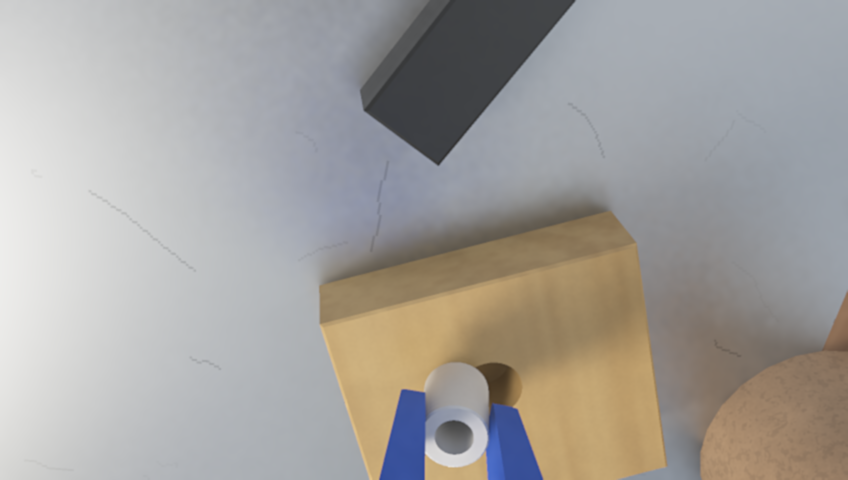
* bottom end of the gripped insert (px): (456, 391)
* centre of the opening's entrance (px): (490, 390)
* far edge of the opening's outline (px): (497, 415)
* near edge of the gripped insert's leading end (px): (448, 363)
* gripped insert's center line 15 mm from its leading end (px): (454, 436)
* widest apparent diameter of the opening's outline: 64 px
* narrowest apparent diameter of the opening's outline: 53 px
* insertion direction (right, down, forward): [-0.11, -0.41, 0.91]
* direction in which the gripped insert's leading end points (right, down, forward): [0.05, -0.32, 0.94]
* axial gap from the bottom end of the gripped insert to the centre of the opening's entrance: 1.2 mm
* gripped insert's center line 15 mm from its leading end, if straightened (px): (469, 443)
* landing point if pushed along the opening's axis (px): (455, 387)
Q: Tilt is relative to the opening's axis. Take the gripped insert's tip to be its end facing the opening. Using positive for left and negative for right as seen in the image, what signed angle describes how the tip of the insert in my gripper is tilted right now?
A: -7.8°
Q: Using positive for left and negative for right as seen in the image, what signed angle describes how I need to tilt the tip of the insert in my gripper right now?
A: 7.8°
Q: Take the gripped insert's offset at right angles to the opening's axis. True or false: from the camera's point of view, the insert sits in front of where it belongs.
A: True
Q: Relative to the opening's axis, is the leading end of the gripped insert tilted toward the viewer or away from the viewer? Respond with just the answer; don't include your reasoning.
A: away
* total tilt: 10.9°
